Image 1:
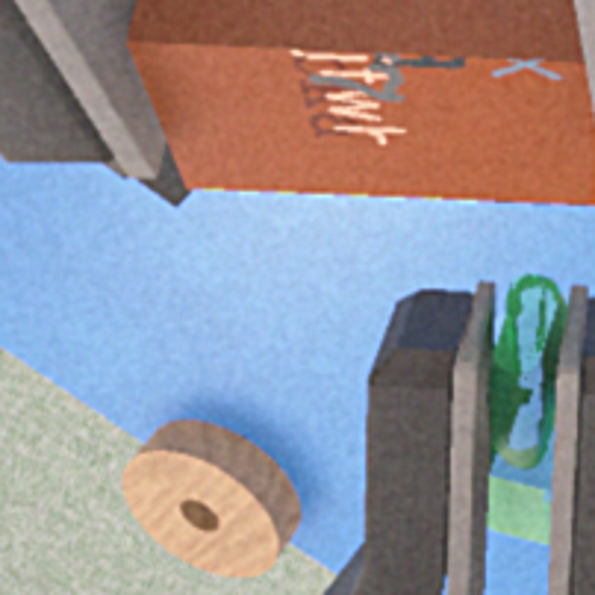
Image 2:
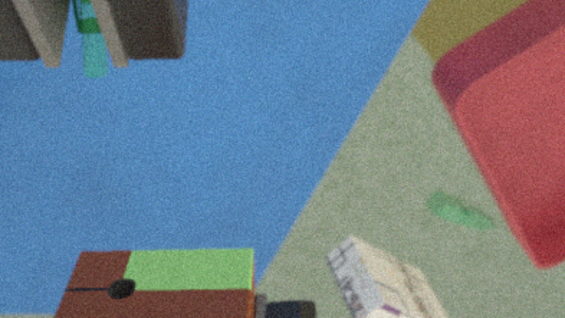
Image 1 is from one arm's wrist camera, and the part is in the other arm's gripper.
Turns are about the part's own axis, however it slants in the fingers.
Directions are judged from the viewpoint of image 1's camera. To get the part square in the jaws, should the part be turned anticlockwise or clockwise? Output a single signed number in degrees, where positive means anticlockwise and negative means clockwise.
12
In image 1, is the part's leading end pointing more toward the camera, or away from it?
toward
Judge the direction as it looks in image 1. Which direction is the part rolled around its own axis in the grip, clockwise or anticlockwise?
clockwise
